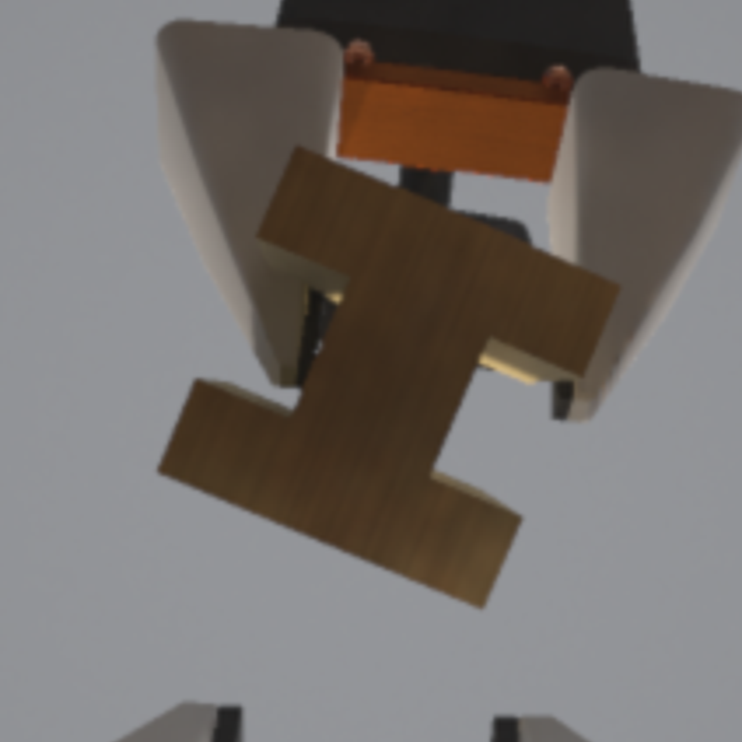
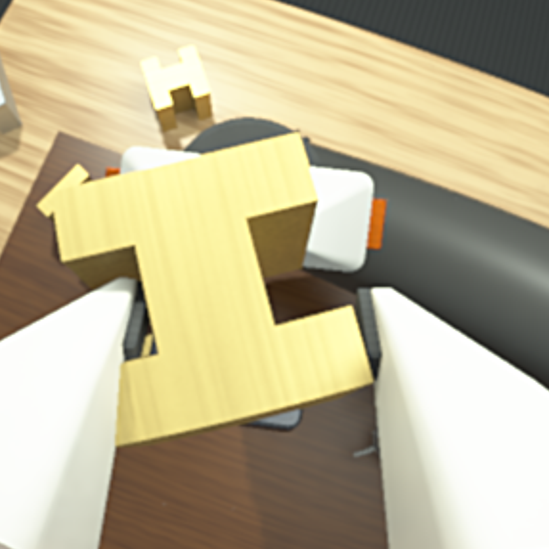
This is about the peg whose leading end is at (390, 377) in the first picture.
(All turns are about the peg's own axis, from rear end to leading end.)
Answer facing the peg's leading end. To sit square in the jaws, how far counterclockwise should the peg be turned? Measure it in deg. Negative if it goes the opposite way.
17
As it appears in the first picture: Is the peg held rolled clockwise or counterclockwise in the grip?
clockwise
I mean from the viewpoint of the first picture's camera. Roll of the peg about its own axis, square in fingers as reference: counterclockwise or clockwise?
clockwise
